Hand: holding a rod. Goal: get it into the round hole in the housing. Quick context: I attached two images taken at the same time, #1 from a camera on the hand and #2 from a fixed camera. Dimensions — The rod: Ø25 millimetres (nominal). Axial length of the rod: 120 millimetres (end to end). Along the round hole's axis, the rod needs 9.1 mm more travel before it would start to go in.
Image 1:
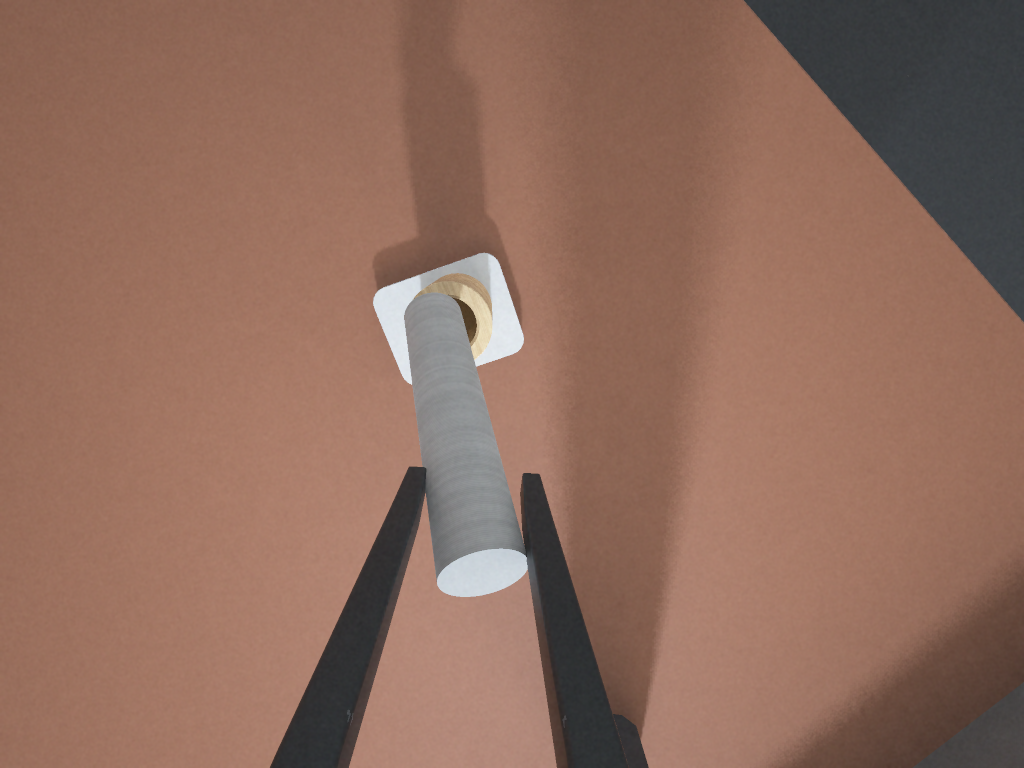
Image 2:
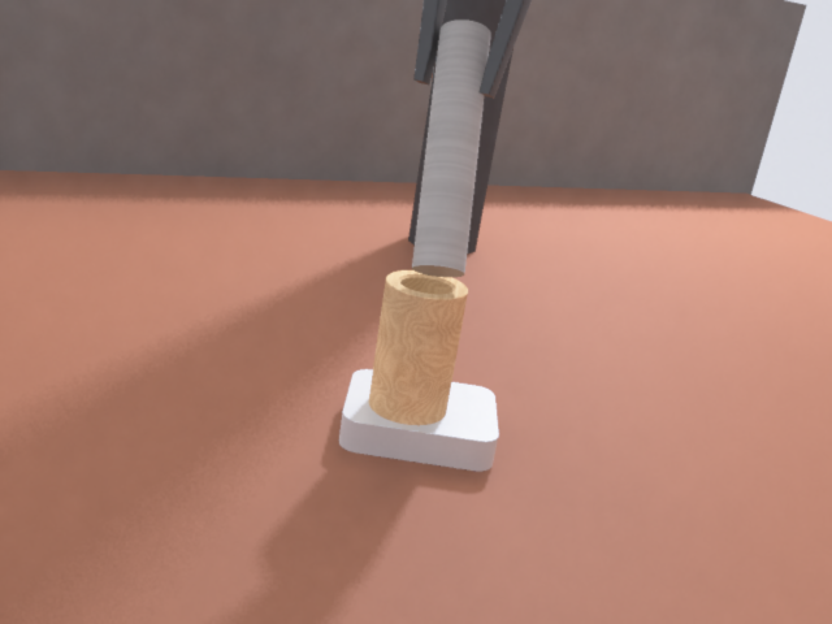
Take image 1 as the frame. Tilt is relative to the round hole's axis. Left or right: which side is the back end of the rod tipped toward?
Right
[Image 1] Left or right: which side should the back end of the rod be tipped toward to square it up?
Left
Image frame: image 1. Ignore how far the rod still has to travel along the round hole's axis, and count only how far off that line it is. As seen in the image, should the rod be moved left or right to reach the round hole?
Right
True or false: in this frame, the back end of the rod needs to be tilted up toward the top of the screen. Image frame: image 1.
True
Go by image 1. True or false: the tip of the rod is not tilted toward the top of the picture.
False
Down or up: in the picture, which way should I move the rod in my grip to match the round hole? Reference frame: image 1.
down
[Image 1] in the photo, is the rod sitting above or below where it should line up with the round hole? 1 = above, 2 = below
1
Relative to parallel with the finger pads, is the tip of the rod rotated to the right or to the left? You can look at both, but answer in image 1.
Left
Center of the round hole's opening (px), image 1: (449, 325)
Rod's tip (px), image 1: (433, 317)
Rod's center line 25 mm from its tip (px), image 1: (440, 352)
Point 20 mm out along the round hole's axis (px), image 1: (445, 332)
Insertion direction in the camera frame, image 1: [-0.04, -0.27, 0.96]
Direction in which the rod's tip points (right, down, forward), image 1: [-0.22, -0.67, 0.71]
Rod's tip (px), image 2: (438, 271)
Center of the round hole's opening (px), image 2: (427, 283)
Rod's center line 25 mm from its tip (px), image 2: (444, 220)
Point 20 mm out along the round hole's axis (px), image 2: (433, 244)
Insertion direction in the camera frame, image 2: [-0.15, 0.93, 0.35]
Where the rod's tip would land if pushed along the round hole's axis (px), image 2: (435, 289)
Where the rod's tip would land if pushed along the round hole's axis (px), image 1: (435, 314)
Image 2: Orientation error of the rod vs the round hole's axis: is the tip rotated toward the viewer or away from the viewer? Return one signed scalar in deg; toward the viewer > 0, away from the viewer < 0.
29
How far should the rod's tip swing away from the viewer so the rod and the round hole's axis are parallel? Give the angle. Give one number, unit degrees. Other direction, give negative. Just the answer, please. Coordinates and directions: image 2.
29
